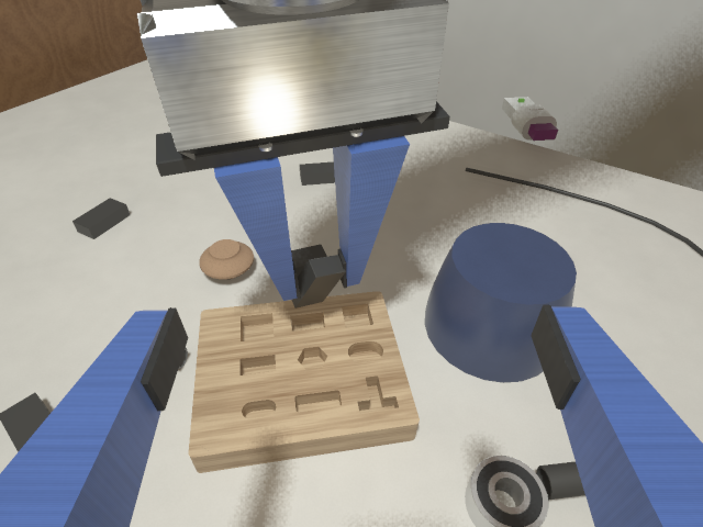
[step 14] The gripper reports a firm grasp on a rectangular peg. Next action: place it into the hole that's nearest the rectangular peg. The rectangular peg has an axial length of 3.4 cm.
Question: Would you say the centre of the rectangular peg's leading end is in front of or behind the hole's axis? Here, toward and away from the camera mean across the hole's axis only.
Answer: behind
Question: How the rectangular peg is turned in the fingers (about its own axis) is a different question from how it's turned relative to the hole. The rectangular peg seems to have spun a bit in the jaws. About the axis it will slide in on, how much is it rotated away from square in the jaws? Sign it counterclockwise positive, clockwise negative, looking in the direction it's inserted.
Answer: 8°
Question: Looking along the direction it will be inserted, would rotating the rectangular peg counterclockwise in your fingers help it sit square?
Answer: No
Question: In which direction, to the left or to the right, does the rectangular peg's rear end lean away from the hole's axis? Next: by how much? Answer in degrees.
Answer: 20° right
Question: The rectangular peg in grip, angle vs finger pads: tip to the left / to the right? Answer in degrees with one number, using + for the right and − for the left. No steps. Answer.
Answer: -20
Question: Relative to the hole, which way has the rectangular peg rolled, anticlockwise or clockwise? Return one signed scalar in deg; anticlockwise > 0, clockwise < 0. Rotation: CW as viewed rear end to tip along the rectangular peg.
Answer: 19
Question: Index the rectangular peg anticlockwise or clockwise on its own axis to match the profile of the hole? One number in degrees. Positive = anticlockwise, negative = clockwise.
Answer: -19
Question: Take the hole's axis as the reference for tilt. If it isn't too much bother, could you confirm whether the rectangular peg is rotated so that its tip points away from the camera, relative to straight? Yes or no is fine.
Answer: Yes
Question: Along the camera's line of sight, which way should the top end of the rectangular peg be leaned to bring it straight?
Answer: Away from the camera
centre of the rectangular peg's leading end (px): (305, 297)
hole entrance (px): (307, 321)
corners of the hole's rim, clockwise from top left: (290, 315), (322, 311), (325, 326), (292, 330)
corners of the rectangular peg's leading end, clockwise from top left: (288, 292), (315, 286), (322, 302), (294, 308)
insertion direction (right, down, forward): [-0.02, 0.73, 0.68]
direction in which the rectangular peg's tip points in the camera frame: [-0.39, 0.52, 0.76]
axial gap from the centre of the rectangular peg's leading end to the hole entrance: 15.1 mm
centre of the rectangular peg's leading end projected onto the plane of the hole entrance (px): (306, 315)
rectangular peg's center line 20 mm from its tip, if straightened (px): (303, 270)
